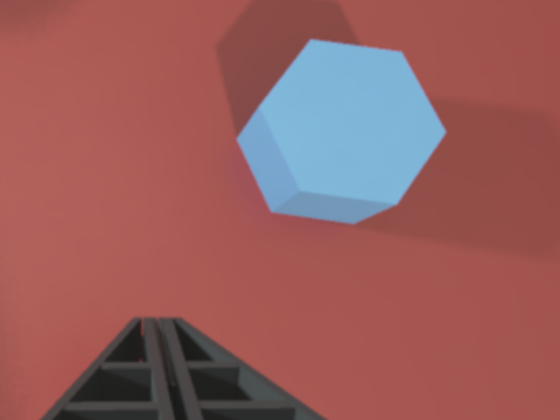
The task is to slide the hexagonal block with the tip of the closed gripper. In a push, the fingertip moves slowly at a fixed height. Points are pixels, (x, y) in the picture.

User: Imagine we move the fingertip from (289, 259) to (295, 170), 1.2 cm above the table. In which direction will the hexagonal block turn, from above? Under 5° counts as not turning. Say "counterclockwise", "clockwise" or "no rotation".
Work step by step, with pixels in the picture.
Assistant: In the picture, it goes mostly up.
The center of mass is at (333, 135). Projected to the push's height, it's at (326, 141).
The push's line passes left of the center of mass.
Pushing up, left of the center of mass, turns it clockwise.
Answer: clockwise
